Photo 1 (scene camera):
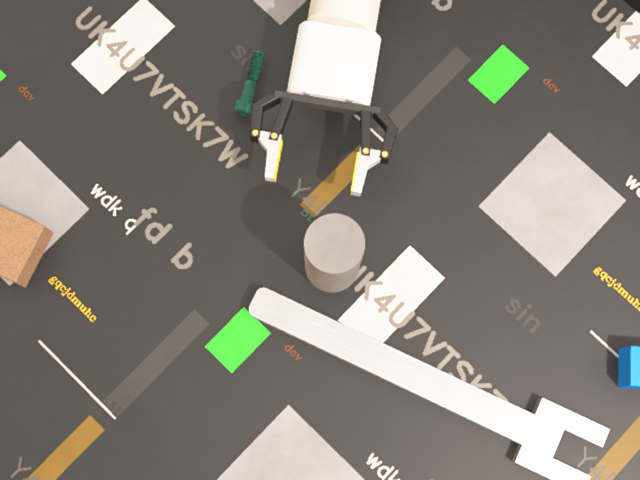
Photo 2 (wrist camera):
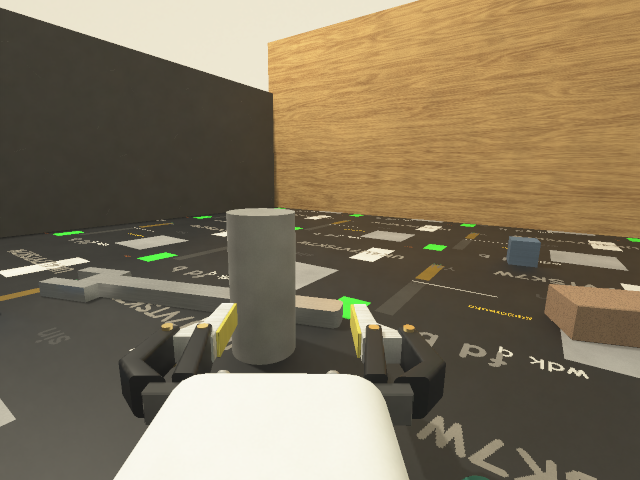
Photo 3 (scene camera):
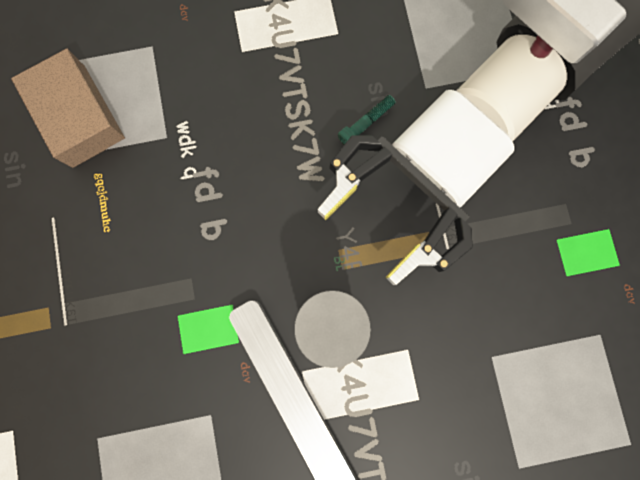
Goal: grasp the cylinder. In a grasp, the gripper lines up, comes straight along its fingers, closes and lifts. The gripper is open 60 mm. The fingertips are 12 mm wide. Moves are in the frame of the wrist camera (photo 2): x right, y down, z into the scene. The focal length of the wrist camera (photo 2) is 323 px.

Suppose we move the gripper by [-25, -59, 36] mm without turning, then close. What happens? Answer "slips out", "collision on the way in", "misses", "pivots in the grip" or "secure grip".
secure grip
